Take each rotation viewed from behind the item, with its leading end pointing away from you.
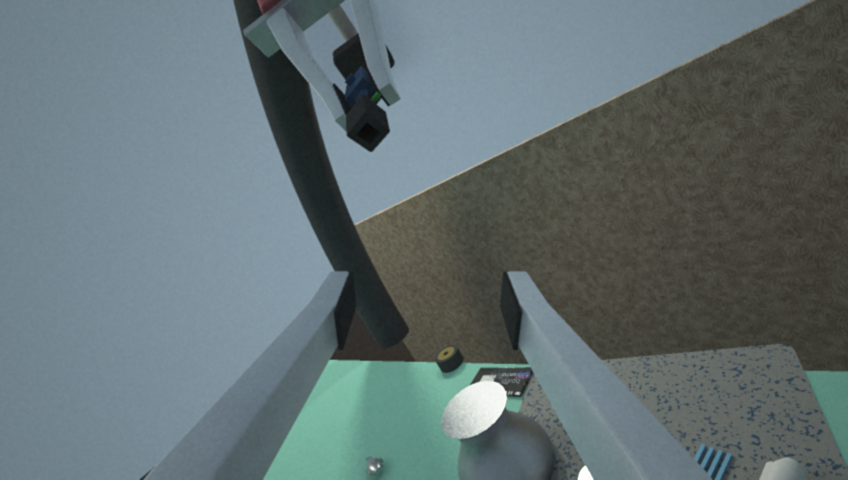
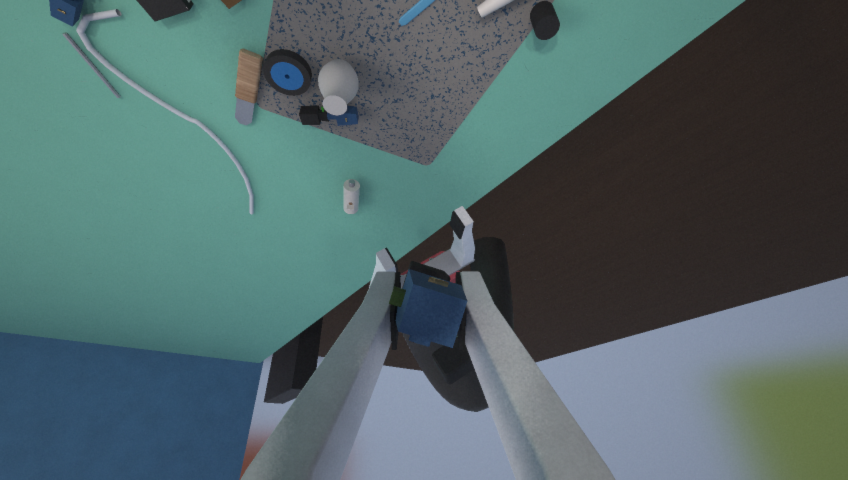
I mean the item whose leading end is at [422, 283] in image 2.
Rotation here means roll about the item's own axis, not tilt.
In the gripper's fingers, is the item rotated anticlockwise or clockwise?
clockwise
